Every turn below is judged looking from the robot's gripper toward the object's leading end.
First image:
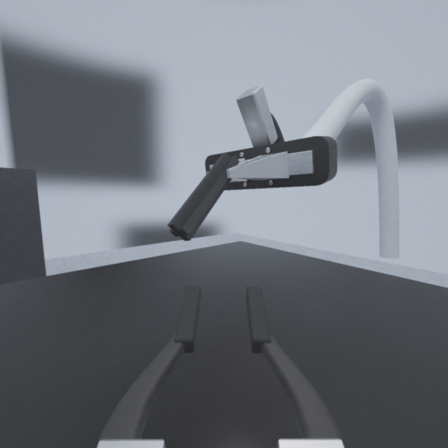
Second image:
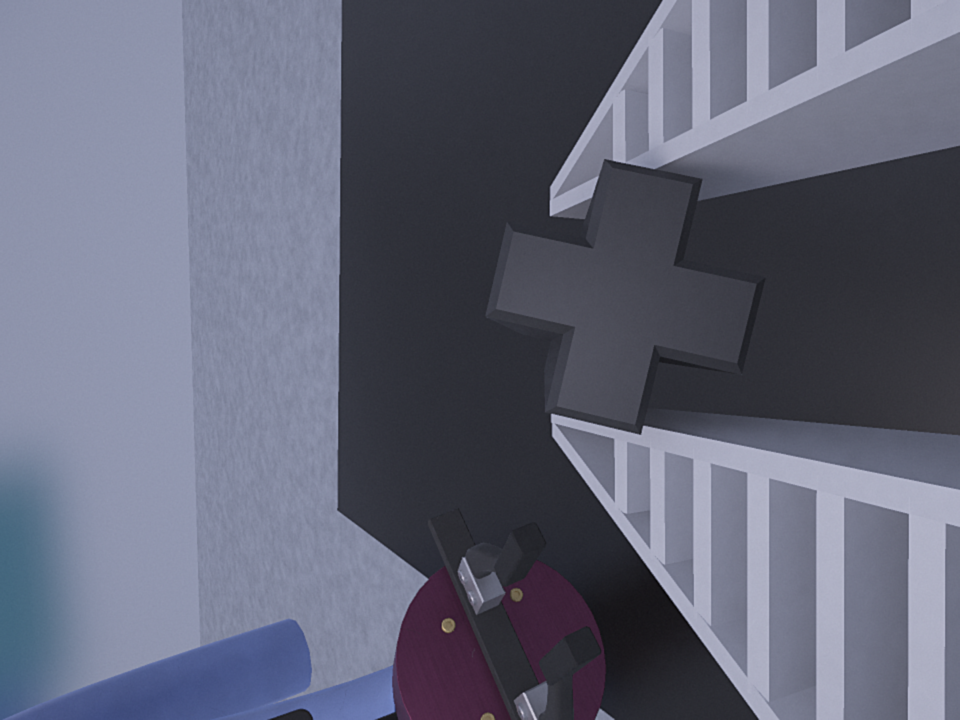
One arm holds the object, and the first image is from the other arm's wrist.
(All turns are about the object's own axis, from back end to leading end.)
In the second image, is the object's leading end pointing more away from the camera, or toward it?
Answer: away

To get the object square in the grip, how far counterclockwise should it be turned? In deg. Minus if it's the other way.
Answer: +13
